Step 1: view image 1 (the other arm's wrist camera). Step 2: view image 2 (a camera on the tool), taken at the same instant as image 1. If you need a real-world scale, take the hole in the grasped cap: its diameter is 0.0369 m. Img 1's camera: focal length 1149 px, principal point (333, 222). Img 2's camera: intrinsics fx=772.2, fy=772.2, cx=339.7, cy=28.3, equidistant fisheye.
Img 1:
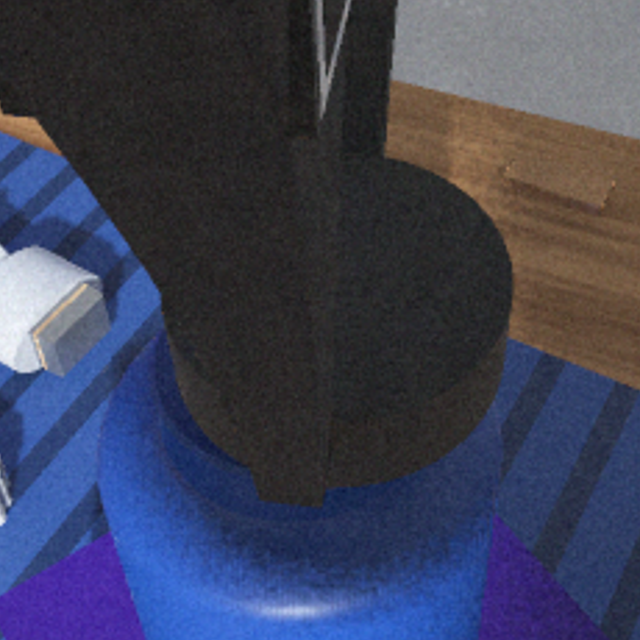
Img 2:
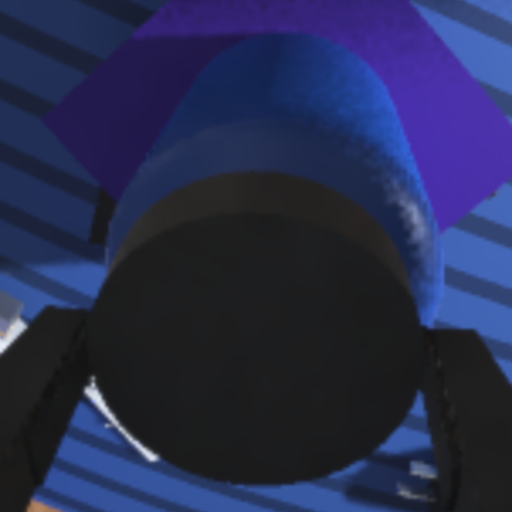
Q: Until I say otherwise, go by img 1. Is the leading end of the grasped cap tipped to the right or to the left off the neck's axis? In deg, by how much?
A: 0°

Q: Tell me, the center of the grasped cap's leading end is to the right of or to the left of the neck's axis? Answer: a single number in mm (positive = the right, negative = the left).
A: 5.9

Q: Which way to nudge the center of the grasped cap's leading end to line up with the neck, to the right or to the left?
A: left

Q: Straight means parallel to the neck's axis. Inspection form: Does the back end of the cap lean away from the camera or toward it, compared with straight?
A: The back end leans 2° toward the camera.

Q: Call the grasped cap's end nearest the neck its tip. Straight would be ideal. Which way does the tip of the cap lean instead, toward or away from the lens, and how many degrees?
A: Away from the lens, 2°
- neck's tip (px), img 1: (292, 353)
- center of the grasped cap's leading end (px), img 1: (339, 343)
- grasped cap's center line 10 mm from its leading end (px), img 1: (336, 292)
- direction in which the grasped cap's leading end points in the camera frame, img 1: [0.03, 0.68, 0.73]
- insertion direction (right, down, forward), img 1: [0.03, 0.70, 0.71]
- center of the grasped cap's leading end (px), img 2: (259, 309)
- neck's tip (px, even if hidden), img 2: (267, 339)
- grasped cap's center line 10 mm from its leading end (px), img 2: (256, 350)
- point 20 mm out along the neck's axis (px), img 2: (258, 429)
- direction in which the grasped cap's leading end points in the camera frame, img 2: [-0.06, -0.17, 0.98]
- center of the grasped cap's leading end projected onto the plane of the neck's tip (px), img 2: (259, 304)
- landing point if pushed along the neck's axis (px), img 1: (339, 351)
